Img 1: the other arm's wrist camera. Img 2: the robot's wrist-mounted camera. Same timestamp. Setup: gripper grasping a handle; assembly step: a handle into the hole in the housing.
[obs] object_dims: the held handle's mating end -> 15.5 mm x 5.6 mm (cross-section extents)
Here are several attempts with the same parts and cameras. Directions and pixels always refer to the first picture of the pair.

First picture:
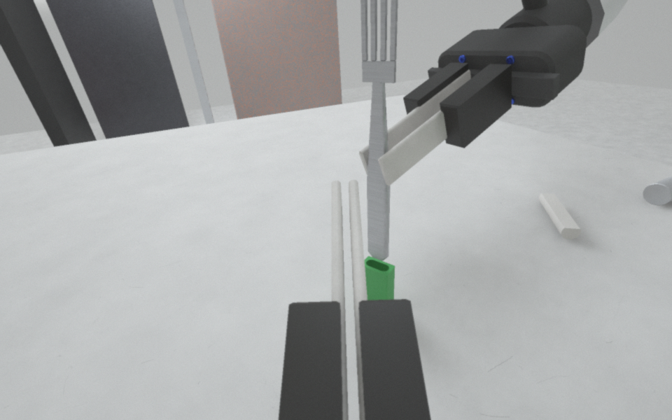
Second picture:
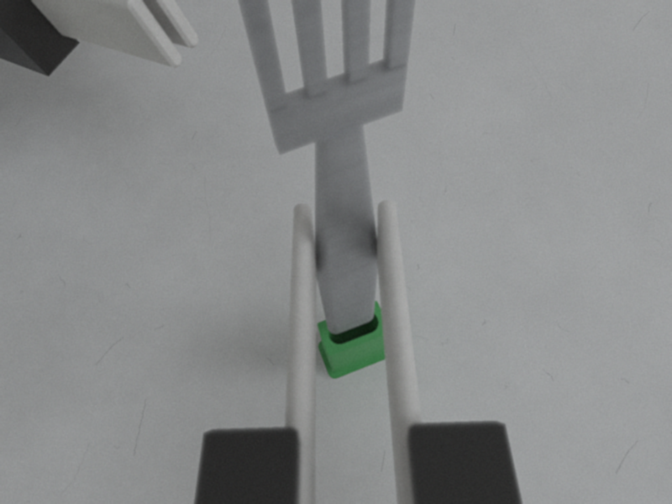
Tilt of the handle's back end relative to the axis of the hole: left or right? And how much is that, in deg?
0°
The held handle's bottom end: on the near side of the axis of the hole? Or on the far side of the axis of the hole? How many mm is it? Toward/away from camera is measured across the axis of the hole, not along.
near side, 0.6 mm
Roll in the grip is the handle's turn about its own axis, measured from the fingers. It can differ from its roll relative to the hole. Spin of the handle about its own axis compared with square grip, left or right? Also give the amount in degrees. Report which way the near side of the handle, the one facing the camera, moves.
right, 19°
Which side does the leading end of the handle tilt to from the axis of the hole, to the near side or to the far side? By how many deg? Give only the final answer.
0°
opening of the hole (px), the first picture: (377, 265)
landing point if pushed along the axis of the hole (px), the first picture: (378, 265)
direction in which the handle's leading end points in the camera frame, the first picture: [0.06, 0.87, 0.50]

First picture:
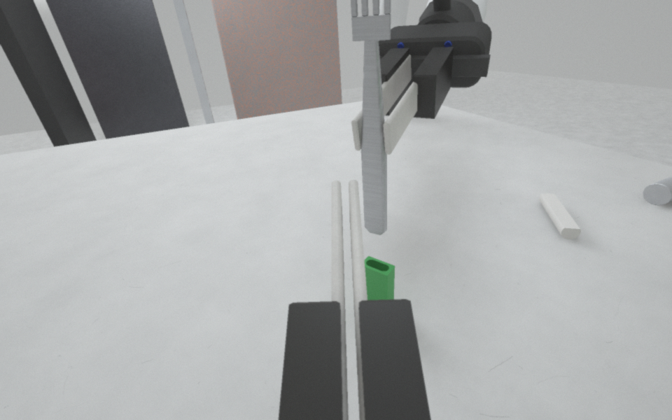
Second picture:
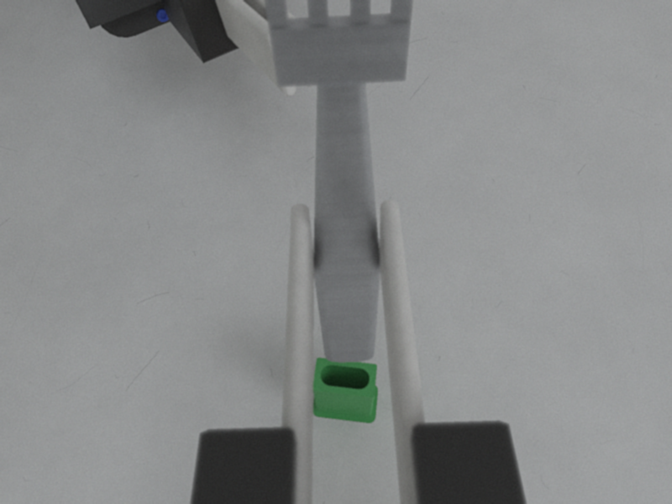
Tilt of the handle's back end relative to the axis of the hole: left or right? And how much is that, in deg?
left, 1°
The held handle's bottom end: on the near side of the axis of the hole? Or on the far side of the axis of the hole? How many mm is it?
far side, 1.3 mm
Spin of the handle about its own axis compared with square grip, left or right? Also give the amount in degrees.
0°
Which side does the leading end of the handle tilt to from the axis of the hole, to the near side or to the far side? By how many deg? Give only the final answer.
far side, 4°
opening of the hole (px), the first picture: (377, 265)
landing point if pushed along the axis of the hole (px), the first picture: (375, 264)
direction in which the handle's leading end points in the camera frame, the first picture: [0.09, 0.83, 0.55]

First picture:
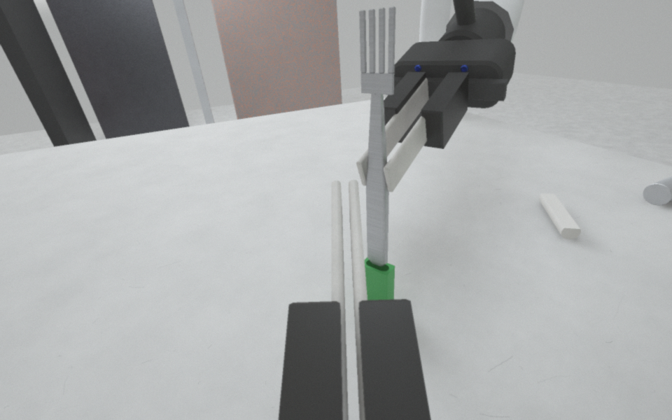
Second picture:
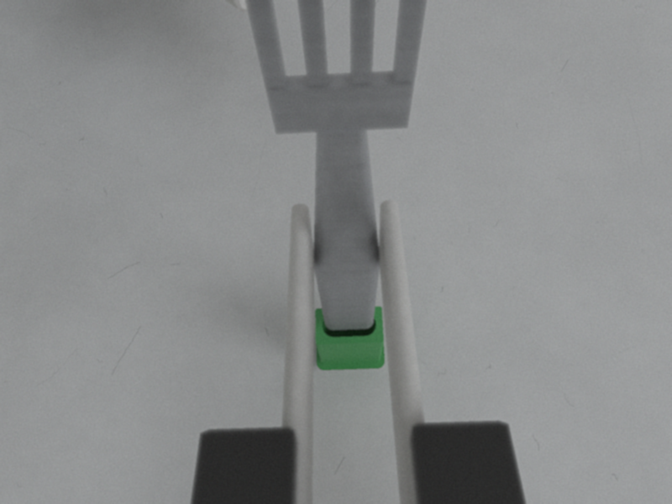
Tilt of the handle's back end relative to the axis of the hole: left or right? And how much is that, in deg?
0°
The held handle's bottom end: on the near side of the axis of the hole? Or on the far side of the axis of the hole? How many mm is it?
0.0 mm
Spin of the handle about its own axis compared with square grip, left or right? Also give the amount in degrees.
0°
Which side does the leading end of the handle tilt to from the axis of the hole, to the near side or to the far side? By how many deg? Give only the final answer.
0°
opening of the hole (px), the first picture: (377, 265)
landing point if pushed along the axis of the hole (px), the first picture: (377, 265)
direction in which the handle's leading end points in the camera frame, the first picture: [0.07, 0.87, 0.49]
